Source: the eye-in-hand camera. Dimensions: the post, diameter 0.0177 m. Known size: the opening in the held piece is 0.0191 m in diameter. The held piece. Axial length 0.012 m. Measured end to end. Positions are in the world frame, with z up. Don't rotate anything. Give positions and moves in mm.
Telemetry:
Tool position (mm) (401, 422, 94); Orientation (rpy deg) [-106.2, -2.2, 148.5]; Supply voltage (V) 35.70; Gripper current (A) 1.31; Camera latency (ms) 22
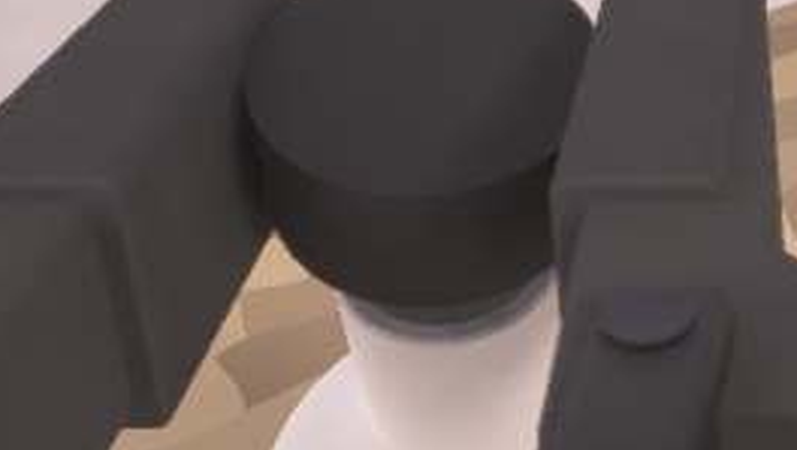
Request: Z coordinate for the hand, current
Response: 94
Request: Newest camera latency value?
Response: 22 ms
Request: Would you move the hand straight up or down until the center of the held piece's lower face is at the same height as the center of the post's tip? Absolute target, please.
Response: (401, 422, 87)
